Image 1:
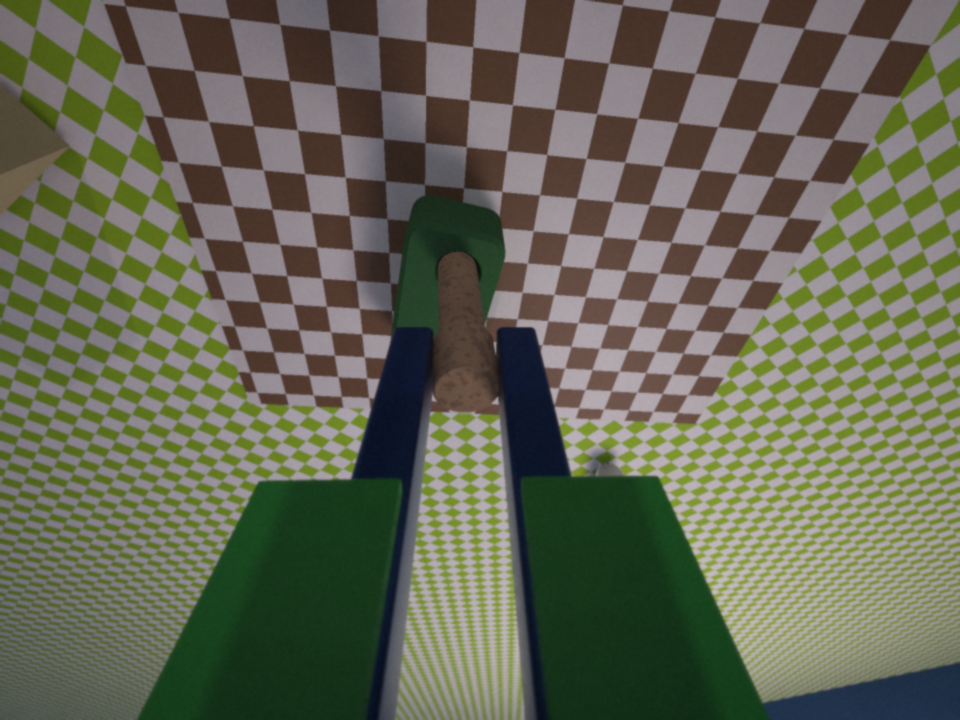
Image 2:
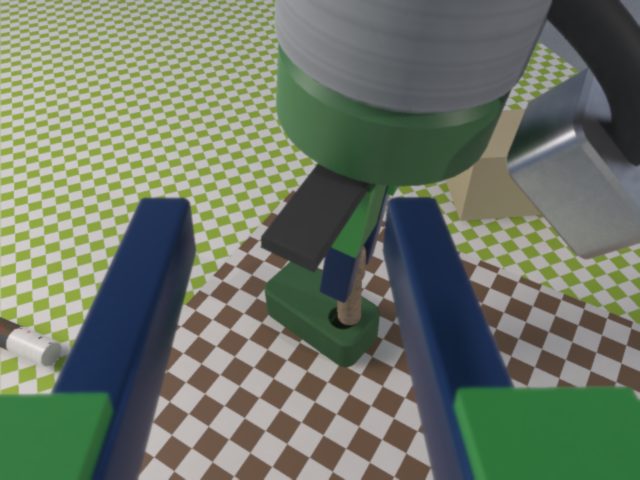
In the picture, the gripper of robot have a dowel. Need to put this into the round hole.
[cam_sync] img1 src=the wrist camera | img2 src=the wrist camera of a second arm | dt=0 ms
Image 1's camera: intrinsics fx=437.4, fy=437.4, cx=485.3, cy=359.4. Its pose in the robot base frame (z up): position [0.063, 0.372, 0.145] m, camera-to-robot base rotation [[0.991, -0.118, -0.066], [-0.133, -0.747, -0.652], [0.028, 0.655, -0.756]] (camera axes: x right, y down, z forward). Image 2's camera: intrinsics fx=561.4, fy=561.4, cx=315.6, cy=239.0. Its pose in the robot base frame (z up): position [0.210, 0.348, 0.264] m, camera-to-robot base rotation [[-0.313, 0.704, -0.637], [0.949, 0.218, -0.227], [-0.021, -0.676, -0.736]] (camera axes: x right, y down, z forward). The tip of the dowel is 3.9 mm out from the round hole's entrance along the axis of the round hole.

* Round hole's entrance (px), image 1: (458, 273)
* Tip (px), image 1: (457, 269)
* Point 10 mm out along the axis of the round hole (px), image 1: (457, 290)
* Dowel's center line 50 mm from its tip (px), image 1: (466, 383)
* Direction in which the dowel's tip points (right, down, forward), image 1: [-0.09, -0.65, 0.75]
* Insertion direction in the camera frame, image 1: [-0.03, -0.65, 0.76]
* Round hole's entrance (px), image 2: (342, 317)
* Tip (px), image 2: (349, 315)
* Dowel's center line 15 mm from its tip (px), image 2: (349, 298)
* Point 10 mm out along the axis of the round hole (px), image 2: (343, 305)
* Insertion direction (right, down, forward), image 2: [0.02, 0.68, 0.74]
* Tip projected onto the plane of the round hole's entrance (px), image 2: (349, 319)
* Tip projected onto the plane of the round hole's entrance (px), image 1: (457, 263)
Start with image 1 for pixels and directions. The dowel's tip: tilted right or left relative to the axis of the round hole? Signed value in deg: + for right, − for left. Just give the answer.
-3
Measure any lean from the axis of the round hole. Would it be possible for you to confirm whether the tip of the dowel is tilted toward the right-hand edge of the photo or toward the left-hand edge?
It is tilted toward the left-hand edge.
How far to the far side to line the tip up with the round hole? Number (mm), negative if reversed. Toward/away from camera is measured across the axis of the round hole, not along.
3.5
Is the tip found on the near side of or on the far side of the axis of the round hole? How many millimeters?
Near side, 3.5 mm
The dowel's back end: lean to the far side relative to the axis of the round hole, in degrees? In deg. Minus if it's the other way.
0
